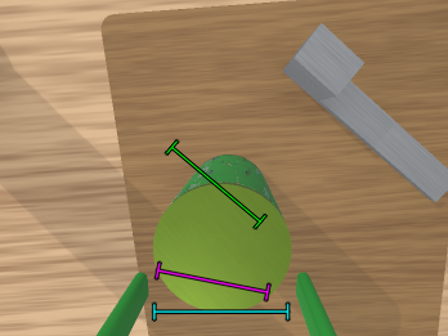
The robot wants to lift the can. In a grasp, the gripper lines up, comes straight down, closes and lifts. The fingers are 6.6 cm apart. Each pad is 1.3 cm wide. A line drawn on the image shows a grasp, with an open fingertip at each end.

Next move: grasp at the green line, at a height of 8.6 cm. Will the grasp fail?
Yes
